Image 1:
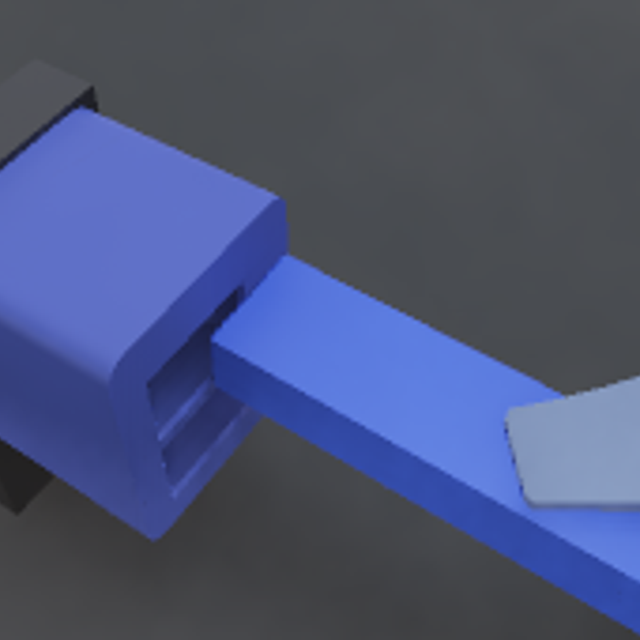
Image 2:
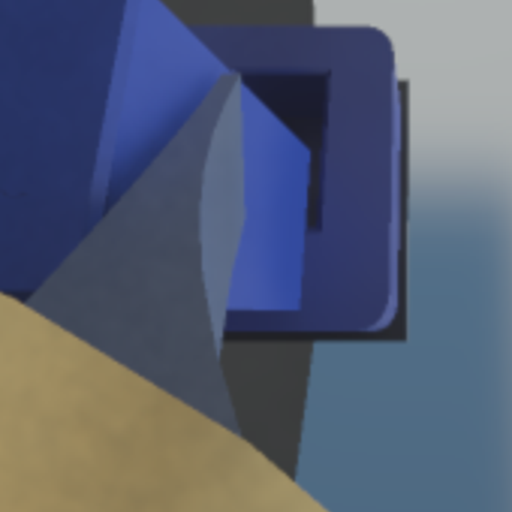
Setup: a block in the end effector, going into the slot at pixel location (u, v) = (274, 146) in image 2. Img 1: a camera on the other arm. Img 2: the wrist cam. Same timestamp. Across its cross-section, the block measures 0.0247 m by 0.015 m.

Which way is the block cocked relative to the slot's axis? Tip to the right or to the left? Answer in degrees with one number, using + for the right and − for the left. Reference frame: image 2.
3
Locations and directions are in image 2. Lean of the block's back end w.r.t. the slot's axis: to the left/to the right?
left
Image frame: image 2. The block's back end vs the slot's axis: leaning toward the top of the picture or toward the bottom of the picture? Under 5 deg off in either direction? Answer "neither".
neither
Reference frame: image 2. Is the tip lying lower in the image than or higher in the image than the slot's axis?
lower
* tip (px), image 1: x=246, y=318
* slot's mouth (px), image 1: x=201, y=361
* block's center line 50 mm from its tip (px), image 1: x=480, y=446
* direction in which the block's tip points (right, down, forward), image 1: [-0.81, -0.45, 0.37]
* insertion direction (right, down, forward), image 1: [-0.80, -0.43, 0.41]
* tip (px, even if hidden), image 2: x=263, y=228
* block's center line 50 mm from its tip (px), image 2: x=174, y=191
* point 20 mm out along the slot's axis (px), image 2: x=255, y=123
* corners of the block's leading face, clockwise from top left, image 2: x=233, y=158, x=305, y=157, x=295, y=304, x=217, y=303
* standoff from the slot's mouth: 0.6 mm
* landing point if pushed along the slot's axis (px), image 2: x=263, y=228
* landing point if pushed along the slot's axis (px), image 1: x=243, y=316
